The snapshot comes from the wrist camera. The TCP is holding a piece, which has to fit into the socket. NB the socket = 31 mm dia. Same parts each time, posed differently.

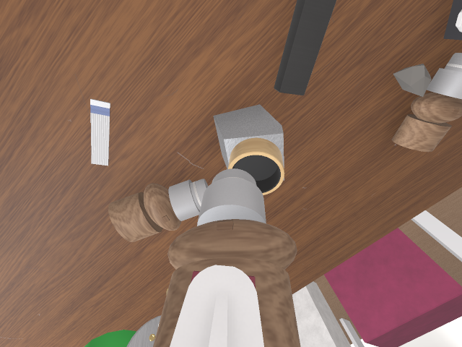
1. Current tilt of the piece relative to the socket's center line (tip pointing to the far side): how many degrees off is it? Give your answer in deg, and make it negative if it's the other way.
0
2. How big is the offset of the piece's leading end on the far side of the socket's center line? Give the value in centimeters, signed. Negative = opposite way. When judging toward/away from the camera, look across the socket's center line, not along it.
-0.1
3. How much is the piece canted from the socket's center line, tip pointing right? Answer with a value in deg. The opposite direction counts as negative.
-2
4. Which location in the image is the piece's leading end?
(234, 185)
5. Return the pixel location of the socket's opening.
(255, 175)
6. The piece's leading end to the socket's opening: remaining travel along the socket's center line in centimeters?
1.2 cm

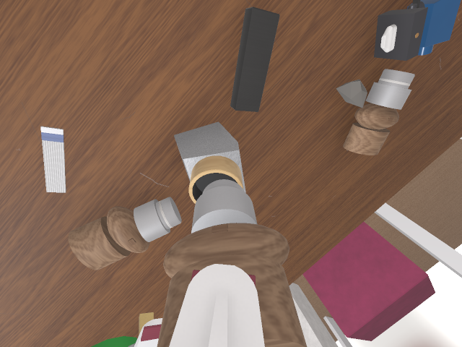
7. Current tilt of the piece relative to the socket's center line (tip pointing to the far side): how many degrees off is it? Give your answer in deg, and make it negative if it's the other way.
5
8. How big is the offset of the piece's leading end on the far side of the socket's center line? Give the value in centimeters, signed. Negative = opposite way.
-0.4
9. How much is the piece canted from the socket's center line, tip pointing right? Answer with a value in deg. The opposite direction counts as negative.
0
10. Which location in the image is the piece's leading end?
(223, 196)
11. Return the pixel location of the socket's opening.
(216, 192)
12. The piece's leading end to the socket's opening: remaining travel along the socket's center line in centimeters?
0.9 cm

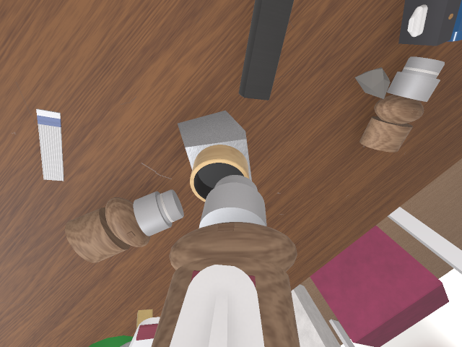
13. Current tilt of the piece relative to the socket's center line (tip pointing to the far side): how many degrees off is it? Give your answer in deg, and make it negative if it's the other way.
2
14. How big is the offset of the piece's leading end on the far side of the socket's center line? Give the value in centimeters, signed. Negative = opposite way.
0.4
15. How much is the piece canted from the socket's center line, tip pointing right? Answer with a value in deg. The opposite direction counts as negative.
4
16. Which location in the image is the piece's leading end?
(235, 192)
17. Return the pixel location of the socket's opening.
(219, 184)
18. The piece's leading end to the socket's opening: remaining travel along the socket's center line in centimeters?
0.2 cm

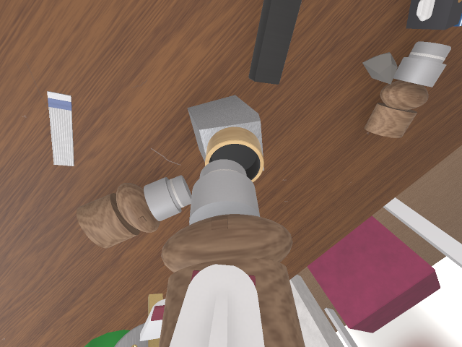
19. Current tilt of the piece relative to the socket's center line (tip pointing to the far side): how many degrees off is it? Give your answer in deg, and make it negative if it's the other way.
-6
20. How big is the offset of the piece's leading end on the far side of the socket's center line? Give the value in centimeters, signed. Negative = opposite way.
0.0
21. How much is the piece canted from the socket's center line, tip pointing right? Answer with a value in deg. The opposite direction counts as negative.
-2
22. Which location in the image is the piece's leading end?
(223, 176)
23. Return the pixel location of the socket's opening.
(234, 166)
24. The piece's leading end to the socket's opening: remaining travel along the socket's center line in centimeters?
1.0 cm

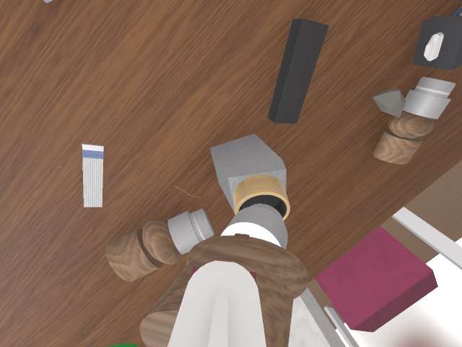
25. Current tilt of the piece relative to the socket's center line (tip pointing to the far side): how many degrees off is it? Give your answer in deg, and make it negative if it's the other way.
26
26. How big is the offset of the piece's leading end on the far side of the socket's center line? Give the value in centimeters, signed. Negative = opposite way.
0.2
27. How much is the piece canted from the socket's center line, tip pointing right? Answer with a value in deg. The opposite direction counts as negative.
17
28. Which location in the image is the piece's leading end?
(263, 222)
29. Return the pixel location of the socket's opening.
(262, 212)
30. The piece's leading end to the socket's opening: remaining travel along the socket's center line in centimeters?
0.7 cm

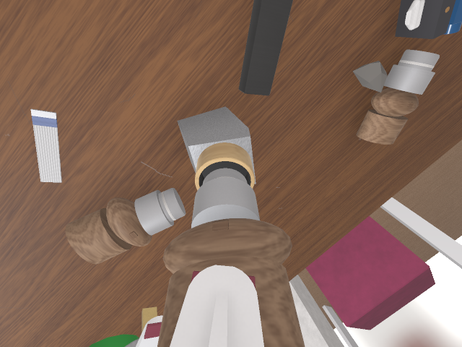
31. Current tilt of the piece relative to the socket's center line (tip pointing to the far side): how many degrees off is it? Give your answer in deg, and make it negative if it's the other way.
0
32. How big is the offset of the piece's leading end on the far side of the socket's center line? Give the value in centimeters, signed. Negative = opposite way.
0.0
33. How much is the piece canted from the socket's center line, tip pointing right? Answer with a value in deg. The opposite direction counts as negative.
0
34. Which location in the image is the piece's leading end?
(225, 185)
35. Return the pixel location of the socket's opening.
(225, 182)
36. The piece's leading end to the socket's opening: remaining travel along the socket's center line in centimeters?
0.2 cm

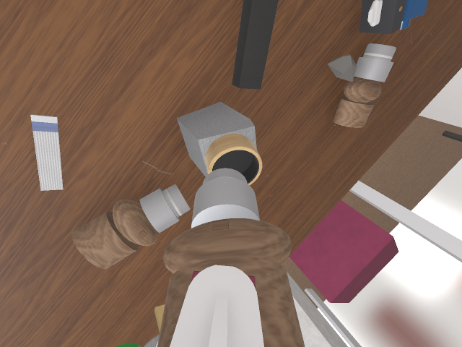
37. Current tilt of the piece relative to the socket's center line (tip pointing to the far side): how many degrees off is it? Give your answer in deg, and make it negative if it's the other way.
2
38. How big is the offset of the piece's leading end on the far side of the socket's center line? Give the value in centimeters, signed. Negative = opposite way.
-0.3
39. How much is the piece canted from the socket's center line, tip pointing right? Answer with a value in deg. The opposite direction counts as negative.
9
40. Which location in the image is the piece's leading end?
(225, 185)
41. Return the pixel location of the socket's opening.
(235, 170)
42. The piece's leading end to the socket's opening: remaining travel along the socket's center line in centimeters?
1.4 cm
